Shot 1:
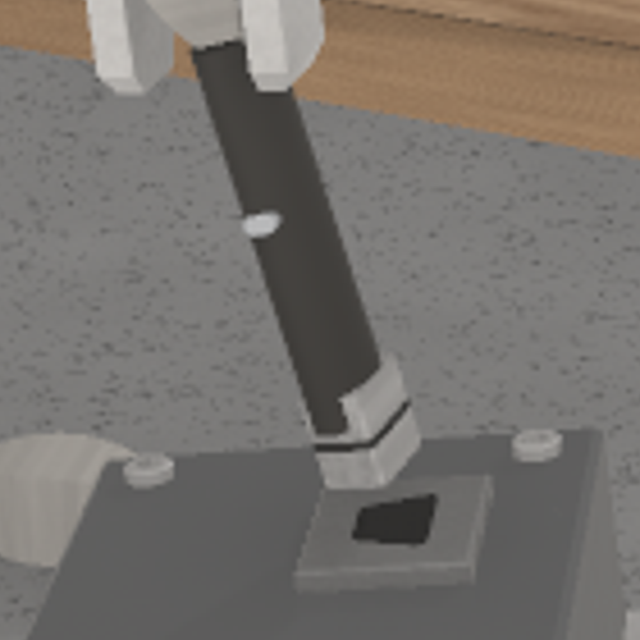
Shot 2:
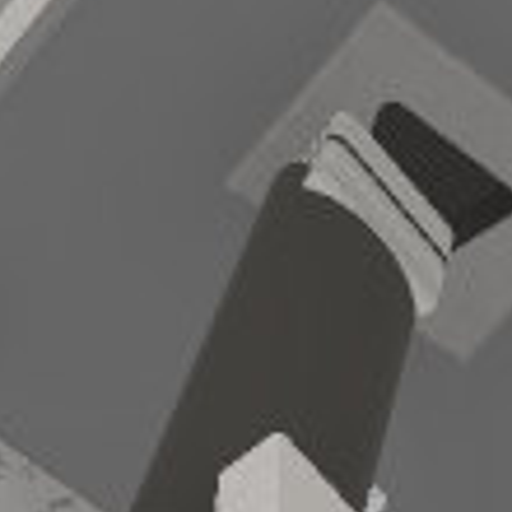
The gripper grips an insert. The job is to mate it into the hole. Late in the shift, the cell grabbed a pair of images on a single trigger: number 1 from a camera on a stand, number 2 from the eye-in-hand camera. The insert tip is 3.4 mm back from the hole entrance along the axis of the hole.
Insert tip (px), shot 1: [372, 470]
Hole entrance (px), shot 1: [394, 521]
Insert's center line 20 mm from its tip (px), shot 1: [302, 255]
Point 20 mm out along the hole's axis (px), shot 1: [364, 304]
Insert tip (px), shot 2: [361, 199]
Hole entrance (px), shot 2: [423, 189]
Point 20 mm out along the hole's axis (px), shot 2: [438, 321]
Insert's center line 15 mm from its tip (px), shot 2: [318, 324]
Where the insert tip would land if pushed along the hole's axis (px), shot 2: [360, 179]
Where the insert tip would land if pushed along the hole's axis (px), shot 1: [377, 506]
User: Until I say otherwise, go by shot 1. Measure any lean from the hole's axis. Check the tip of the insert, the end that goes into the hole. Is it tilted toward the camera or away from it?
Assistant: Toward the camera
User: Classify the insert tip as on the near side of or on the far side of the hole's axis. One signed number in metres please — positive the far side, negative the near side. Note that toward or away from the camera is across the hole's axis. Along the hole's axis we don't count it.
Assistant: 0.0036
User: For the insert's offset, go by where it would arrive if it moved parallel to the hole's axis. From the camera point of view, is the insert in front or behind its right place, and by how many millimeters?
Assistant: Behind, 3.6 mm
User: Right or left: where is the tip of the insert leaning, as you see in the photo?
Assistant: right
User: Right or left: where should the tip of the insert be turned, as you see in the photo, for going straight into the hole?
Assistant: left
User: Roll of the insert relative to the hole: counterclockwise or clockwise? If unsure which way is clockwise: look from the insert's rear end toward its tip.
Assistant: Clockwise
